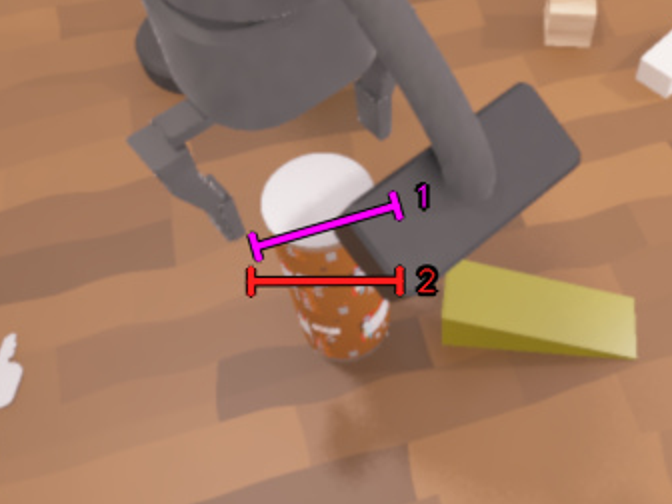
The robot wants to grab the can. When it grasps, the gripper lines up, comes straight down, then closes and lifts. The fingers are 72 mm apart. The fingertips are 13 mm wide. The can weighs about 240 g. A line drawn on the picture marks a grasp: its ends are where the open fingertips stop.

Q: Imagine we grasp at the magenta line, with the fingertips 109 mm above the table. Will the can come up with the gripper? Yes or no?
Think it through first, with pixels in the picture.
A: Open fingertips: (255, 246) and (396, 205)
Way in: clear.
The fingers overlap it by 25 mm from their tips.
Width at the pads: 52 mm
Once gripped, the pads press on it head-on.
Weight: about 240 g
Center of mass: (334, 267), 1 mm horizontally from the middle of where it's gripped
The pads can hold that.
Answer: Yes
